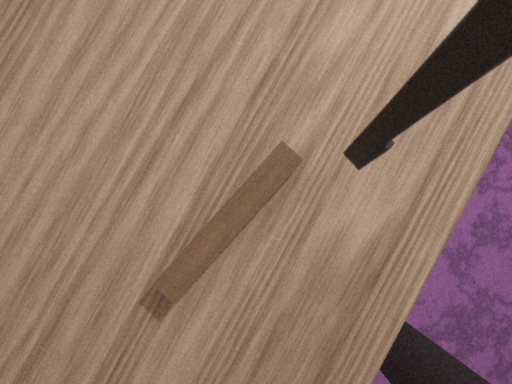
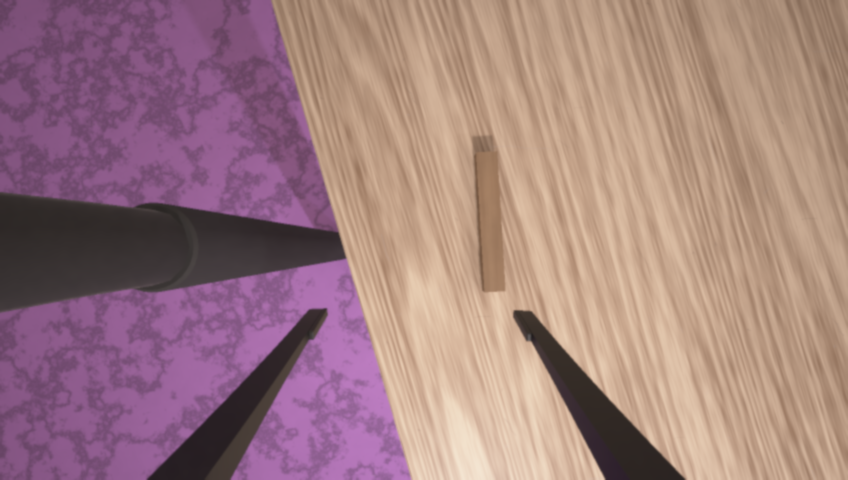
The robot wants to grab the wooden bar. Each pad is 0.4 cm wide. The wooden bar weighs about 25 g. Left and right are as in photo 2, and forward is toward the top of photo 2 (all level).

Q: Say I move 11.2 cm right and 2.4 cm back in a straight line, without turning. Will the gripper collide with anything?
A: No
